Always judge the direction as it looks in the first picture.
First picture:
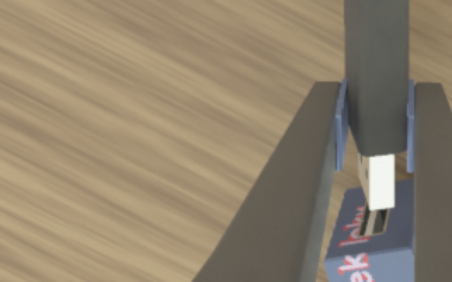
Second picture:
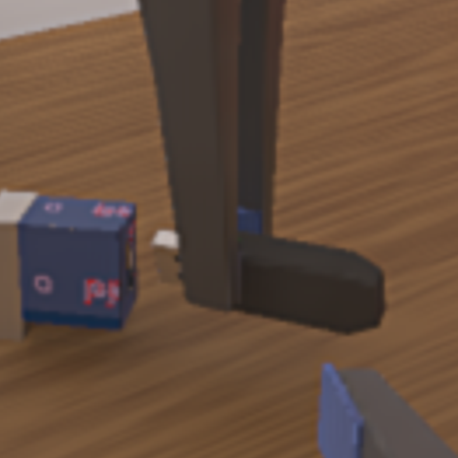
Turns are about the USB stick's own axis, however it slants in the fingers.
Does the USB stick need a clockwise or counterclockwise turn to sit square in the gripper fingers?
clockwise
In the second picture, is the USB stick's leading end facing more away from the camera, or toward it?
away
